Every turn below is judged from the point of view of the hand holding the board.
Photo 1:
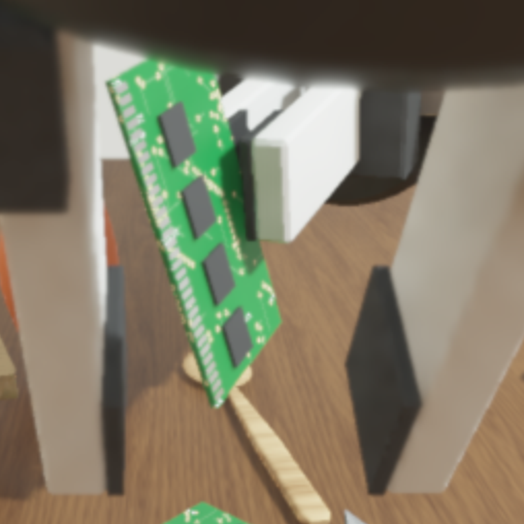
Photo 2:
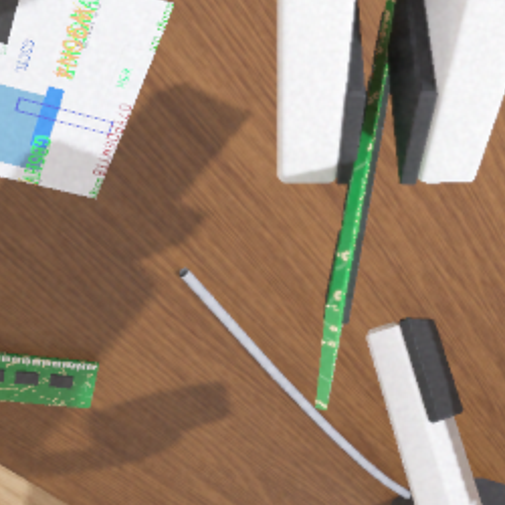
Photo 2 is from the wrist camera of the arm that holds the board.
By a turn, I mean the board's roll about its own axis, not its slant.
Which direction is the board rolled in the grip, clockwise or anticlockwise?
Clockwise
